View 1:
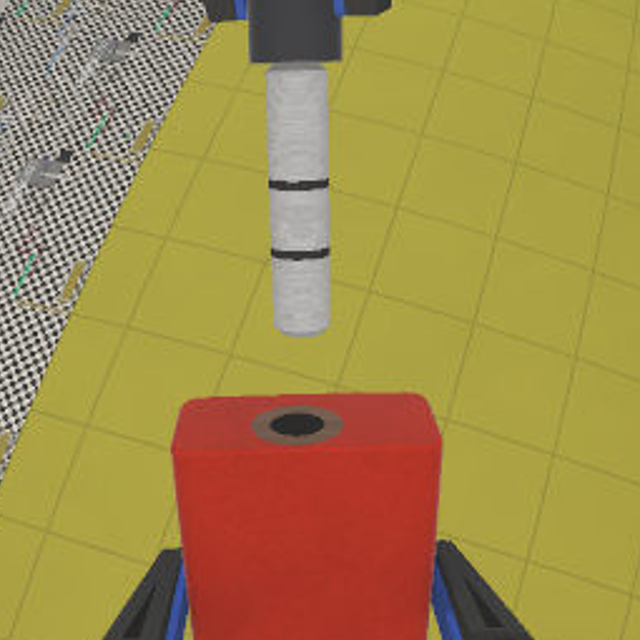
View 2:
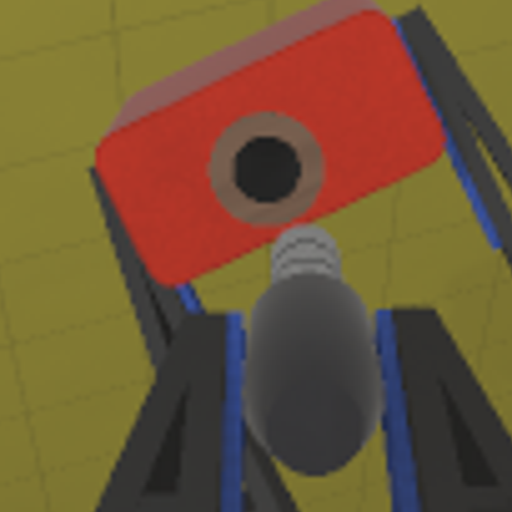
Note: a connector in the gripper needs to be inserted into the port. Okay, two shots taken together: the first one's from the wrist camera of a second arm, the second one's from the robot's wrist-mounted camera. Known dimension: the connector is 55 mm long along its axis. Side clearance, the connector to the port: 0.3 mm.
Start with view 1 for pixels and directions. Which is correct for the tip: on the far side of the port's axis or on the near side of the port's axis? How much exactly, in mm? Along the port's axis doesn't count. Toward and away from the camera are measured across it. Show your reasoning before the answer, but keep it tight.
Tip at [302, 331], port at [297, 424]
Gap along the axis ≈ 14.7 mm
Pushed straight in, it lands at [304, 448]
Its miss has a component of 23.8 px to the near side
Scale that way ≈ 3.53 px/mm
Offset = 23.8 / 3.53 = 6.7 mm
Answer: 6.7 mm to the near side

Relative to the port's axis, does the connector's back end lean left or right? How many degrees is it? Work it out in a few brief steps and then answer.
Tip at [302, 331]
30 mm back along its center line: [296, 62]
If it were straight, that would be at [297, 62]
The difference has a component of 0.8 px left
At about 9.88 px/mm, that's 0.8 / 9.88 = 0.1 mm
Its back end leans asin(0.1 / 30) = 0° that way
Answer: 0 degrees

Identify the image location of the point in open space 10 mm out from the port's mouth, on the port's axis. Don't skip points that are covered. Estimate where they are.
[295, 350]

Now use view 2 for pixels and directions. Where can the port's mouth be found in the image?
[266, 169]

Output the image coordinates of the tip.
[305, 256]

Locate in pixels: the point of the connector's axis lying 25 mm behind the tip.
[308, 318]

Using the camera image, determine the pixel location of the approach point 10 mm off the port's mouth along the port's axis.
[266, 186]

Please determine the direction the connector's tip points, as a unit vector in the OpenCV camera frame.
[-0.02, -0.24, 0.97]

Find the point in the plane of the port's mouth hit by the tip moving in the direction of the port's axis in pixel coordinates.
[302, 225]
